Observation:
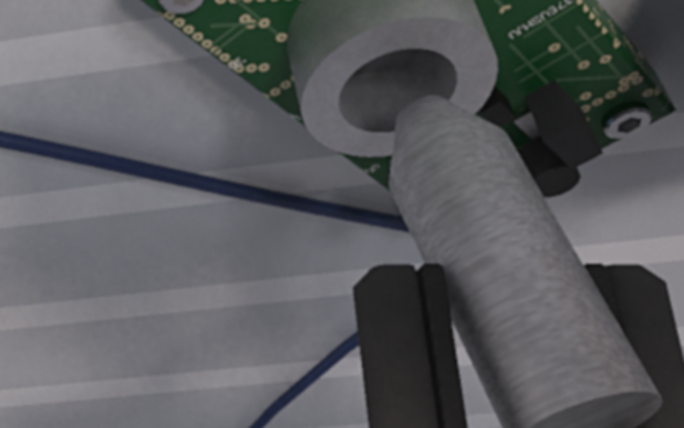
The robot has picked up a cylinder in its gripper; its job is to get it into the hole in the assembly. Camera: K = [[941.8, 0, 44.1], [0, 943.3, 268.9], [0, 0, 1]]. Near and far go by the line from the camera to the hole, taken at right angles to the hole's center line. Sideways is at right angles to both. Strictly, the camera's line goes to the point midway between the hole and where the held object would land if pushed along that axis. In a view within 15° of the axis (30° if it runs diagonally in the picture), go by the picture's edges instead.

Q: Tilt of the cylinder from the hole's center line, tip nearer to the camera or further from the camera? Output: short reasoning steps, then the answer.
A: If it were straight, the cylinder would be seen about 49° from end-on
It's seen about 54° from end-on
Its back end leans 54 - 49 = 5° further from the camera, so its tip points nearer to the camera
Final answer: Nearer

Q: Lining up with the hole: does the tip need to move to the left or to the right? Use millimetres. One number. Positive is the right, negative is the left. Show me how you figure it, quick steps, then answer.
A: Tip at (421, 113), hole at (397, 92)
Gap along the axis ≈ 5.2 mm
Pushed straight in, it lands at (411, 84)
Its miss has a component of 16.3 px to the right
Scale that way ≈ 8.59 px/mm
Offset = 16.3 / 8.59 = 1.9 mm
Final answer: -1.9

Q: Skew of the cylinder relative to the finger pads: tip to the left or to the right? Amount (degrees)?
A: 9 degrees left

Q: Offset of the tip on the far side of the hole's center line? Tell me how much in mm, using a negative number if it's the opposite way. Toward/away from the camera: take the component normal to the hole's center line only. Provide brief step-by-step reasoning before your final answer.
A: Tip at (421, 113), hole at (397, 92)
Gap along the axis ≈ 5.2 mm
Pushed straight in, it lands at (411, 84)
Its miss has a component of 3.1 px nearer to the camera
Scale that way ≈ 5.42 px/mm
Offset = 3.1 / 5.42 = 0.6 mm
Final answer: -0.6

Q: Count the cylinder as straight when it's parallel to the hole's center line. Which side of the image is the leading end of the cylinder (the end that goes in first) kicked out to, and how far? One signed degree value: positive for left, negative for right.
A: 7°

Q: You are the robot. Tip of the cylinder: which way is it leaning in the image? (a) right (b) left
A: b

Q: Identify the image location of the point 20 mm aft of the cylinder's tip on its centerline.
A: (489, 244)

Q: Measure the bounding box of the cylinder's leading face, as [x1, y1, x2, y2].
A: [396, 95, 446, 131]

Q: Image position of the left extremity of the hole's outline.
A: (340, 112)

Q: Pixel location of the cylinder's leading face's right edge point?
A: (446, 102)

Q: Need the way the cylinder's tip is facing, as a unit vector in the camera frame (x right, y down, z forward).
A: [-0.16, -0.81, 0.56]

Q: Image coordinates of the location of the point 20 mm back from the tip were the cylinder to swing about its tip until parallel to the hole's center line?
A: (463, 243)

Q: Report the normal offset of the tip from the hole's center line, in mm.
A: 2.0
